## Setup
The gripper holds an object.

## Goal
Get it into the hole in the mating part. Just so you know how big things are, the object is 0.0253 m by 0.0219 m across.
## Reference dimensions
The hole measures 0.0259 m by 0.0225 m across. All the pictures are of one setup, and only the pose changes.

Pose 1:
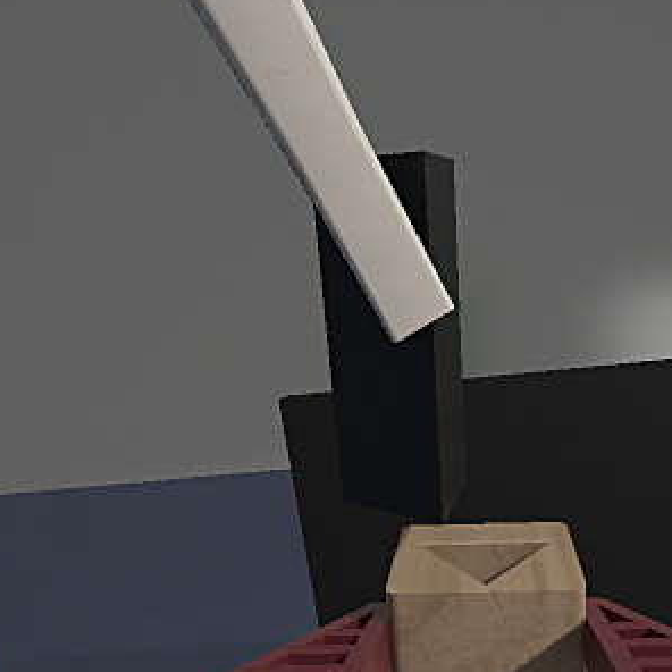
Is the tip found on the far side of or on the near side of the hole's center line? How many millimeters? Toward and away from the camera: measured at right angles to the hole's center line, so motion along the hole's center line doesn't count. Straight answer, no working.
5.4 mm to the far side

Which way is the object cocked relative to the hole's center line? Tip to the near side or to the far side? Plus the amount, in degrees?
2.9° to the far side

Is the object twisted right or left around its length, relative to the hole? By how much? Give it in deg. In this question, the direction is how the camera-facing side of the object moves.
21.5° right
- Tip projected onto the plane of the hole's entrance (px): [420, 547]

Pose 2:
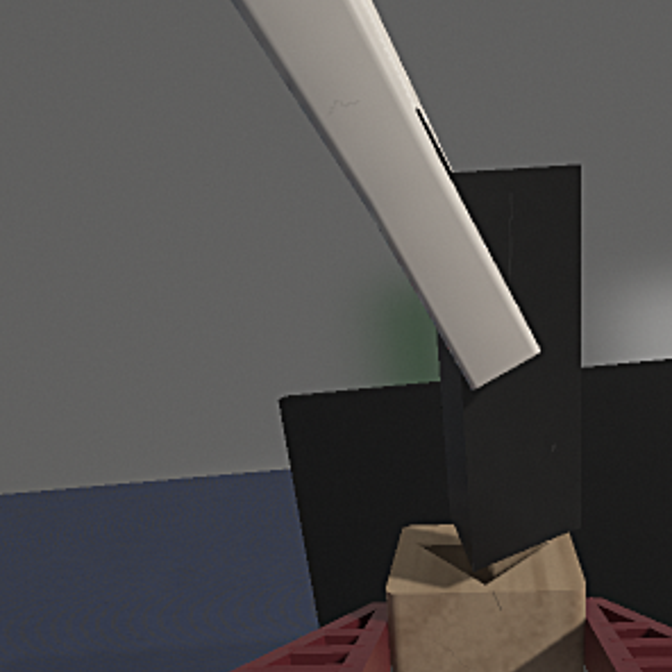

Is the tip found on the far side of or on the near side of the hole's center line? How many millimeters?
7.1 mm to the near side

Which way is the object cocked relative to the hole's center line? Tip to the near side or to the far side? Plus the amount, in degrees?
5.3° to the far side

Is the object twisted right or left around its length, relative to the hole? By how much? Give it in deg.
19.9° left
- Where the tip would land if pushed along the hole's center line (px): [502, 566]

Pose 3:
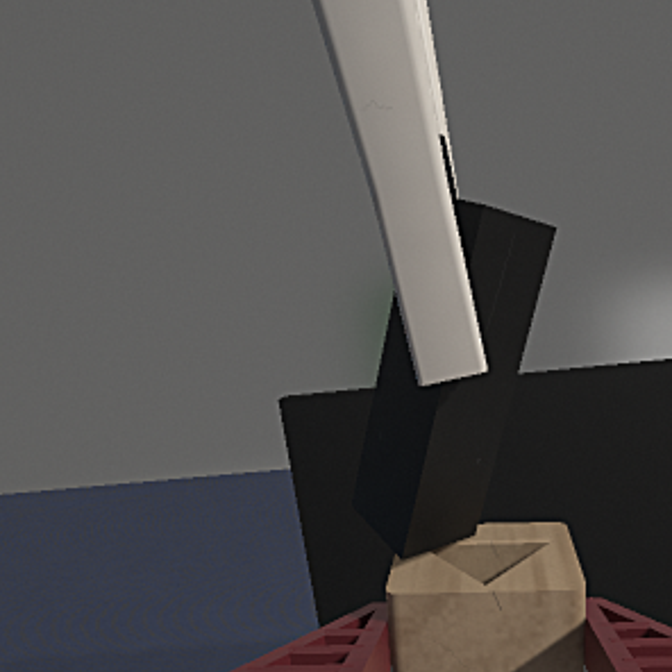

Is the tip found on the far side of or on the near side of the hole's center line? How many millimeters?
4.4 mm to the far side

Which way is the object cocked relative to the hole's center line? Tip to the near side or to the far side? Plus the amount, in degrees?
2.7° to the far side

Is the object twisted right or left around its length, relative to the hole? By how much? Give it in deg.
1.2° left
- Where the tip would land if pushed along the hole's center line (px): [410, 549]

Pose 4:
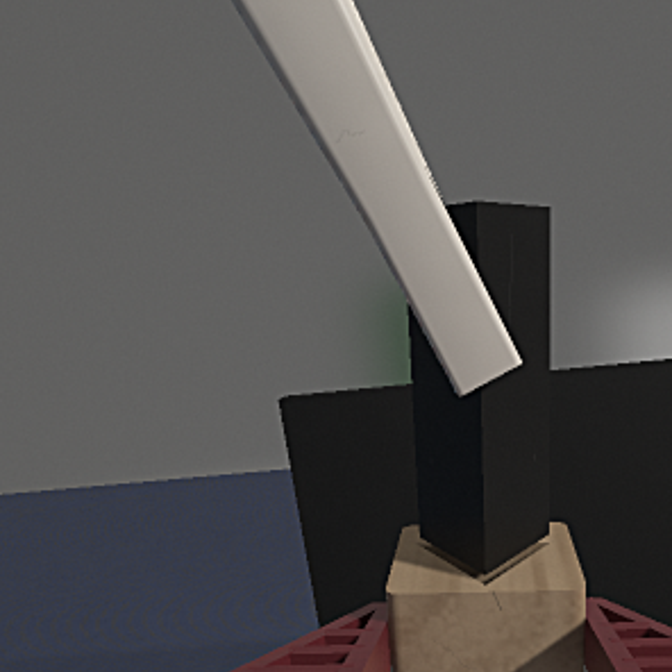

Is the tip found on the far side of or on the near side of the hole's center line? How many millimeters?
0.0 mm

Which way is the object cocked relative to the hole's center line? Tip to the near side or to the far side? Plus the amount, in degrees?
0.0°

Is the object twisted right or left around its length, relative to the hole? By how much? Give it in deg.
0.0°
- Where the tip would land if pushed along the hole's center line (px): [484, 554]

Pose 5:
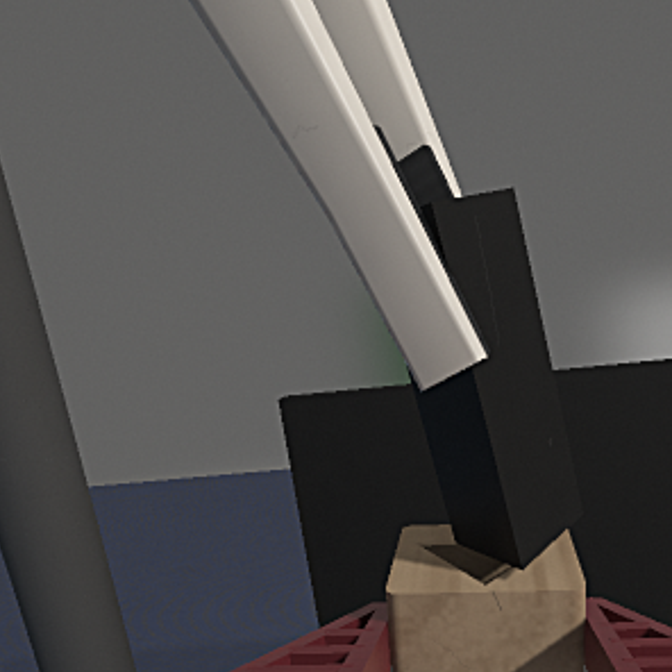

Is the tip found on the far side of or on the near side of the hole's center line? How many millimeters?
1.2 mm to the near side

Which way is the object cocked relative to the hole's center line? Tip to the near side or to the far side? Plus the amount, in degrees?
1.2° to the far side

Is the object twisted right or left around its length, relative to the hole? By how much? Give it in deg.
1.2° left
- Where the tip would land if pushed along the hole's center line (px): [520, 555]

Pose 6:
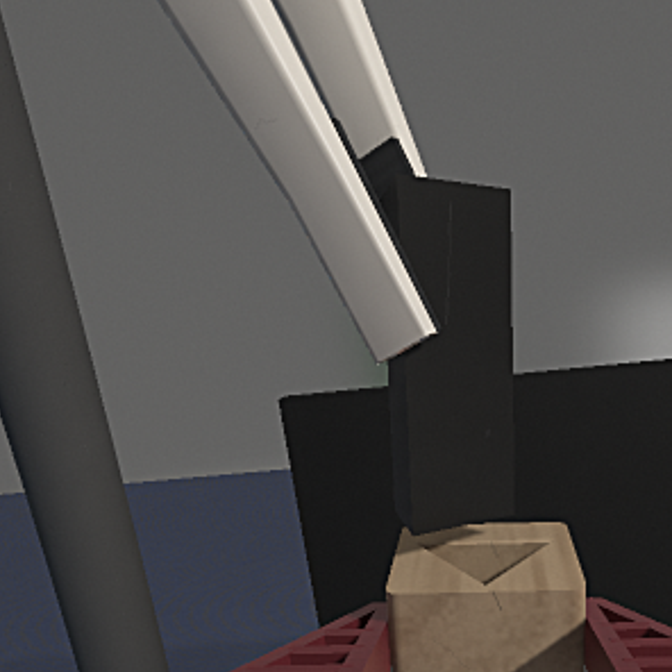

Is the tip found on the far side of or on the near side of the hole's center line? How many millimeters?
5.9 mm to the far side

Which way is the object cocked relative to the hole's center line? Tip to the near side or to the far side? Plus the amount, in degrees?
5.1° to the near side

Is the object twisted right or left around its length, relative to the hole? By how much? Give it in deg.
17.2° left
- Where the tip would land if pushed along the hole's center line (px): [442, 545]

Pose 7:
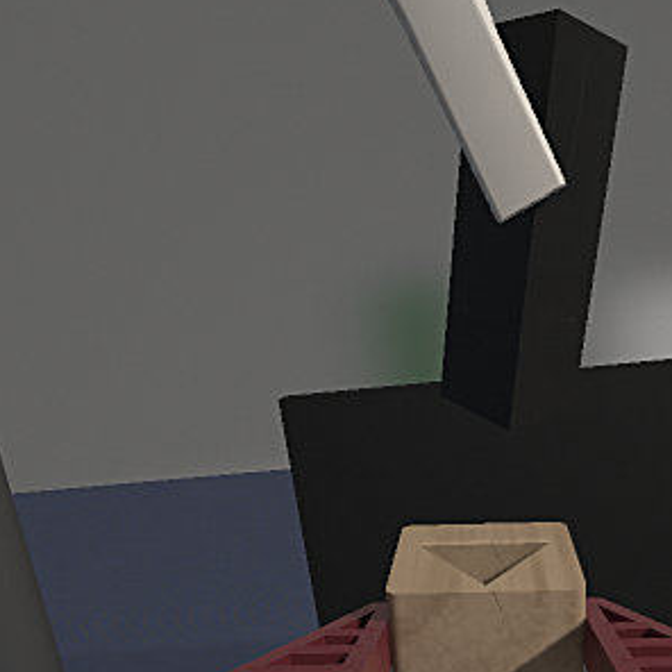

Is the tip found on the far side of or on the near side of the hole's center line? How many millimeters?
3.1 mm to the far side

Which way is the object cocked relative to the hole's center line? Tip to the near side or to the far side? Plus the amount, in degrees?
3.3° to the far side

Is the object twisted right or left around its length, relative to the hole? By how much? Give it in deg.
1.0° left
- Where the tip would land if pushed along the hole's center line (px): [509, 548]
